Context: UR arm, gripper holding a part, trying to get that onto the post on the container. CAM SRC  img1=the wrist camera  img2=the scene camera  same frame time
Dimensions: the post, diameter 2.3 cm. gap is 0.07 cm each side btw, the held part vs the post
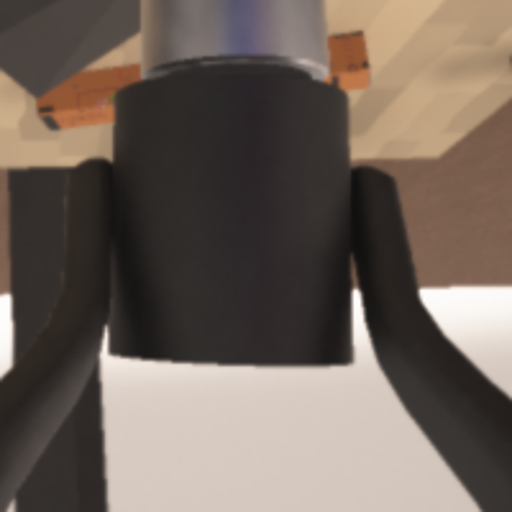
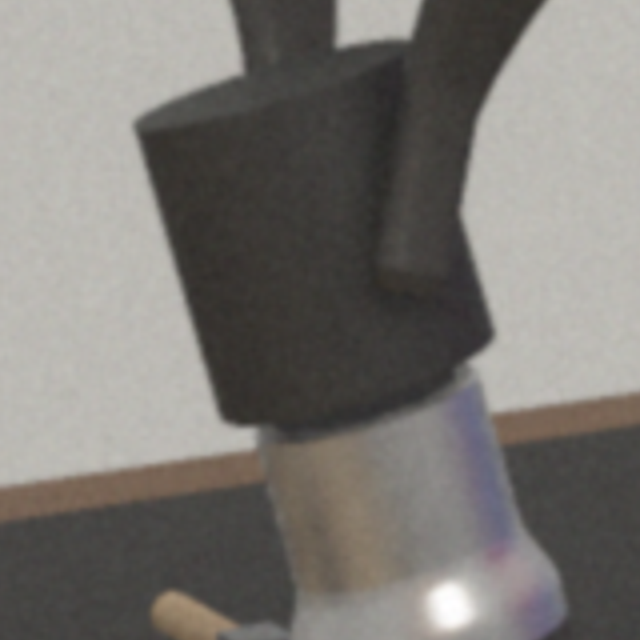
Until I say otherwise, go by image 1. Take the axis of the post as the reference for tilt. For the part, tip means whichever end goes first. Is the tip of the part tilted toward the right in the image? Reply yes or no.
yes
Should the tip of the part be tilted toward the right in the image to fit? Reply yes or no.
no
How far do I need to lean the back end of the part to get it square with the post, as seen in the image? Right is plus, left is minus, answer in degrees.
2°
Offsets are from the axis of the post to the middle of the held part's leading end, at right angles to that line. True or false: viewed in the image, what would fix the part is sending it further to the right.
True
